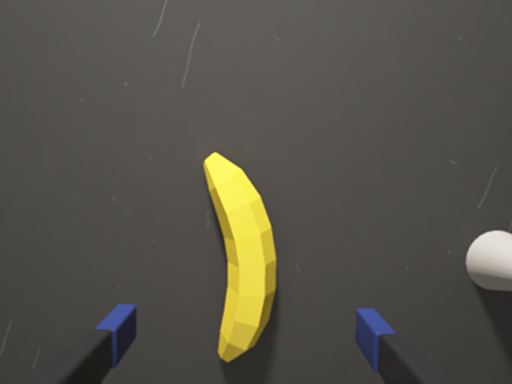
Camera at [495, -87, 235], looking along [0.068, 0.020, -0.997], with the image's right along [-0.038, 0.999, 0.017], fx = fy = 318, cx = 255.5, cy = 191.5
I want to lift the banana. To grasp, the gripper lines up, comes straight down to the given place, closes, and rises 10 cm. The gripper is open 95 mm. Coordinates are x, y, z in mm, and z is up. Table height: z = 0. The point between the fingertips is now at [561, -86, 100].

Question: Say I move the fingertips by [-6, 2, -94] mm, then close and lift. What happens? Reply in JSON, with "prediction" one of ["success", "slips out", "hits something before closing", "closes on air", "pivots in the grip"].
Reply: {"prediction": "success"}

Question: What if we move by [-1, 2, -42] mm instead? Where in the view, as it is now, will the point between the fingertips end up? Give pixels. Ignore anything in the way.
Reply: [251, 285]
